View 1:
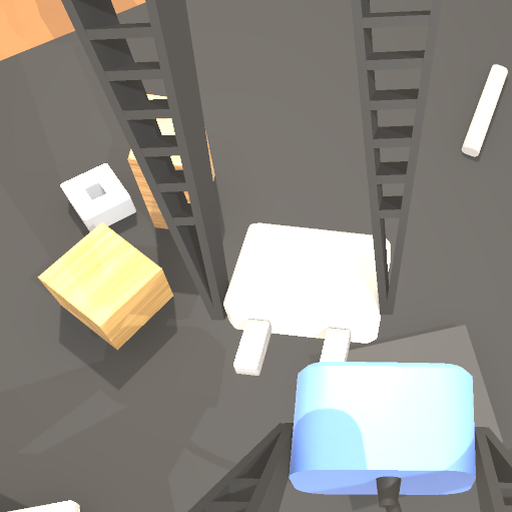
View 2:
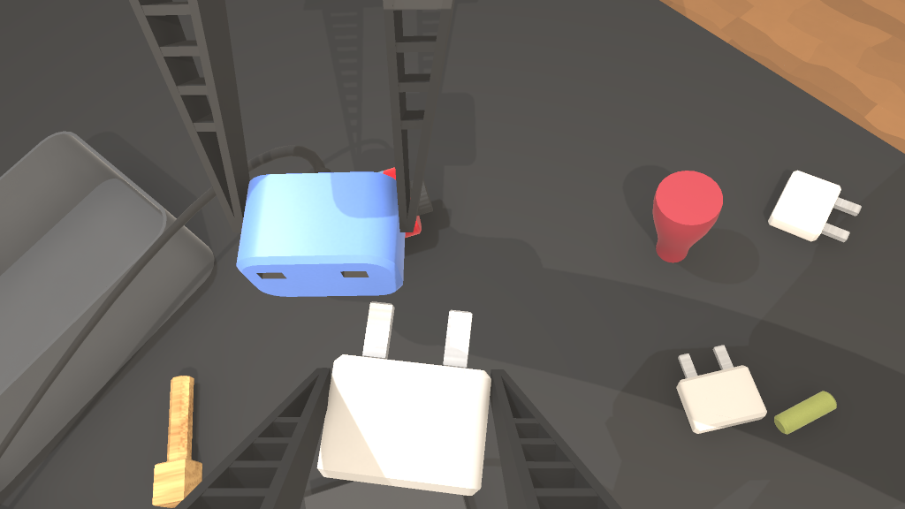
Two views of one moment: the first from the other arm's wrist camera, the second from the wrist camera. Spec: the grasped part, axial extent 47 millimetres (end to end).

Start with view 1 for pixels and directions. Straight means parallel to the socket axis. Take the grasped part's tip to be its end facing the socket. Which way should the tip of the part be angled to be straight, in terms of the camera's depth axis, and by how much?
Away from the camera, 8°
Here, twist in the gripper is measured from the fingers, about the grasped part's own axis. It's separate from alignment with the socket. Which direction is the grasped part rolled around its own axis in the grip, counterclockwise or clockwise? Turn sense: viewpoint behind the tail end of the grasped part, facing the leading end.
Counterclockwise
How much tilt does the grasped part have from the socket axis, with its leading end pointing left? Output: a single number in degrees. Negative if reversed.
7
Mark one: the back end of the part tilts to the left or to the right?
right
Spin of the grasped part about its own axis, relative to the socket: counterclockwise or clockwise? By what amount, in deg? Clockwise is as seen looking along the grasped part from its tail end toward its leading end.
2 degrees clockwise
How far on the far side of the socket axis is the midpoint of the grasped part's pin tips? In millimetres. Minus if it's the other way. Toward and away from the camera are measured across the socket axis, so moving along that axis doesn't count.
17.1
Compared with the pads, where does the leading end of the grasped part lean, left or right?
Left
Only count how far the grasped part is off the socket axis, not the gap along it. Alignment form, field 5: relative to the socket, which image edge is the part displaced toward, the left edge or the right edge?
Left edge
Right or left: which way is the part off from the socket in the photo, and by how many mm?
Left, 25.7 mm
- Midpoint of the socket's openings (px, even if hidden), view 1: [390, 373]
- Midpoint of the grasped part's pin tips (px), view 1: [287, 376]
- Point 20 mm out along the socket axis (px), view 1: [392, 299]
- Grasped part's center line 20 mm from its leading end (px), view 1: [303, 313]
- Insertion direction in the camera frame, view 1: [0.01, 0.89, -0.46]
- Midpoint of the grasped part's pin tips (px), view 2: [421, 307]
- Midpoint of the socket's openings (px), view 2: [313, 275]
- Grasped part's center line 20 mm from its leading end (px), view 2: [412, 380]
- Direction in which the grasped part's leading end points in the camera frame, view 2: [0.11, -0.96, 0.24]
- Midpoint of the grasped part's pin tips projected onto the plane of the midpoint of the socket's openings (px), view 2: [422, 292]
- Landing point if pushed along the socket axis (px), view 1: [286, 392]
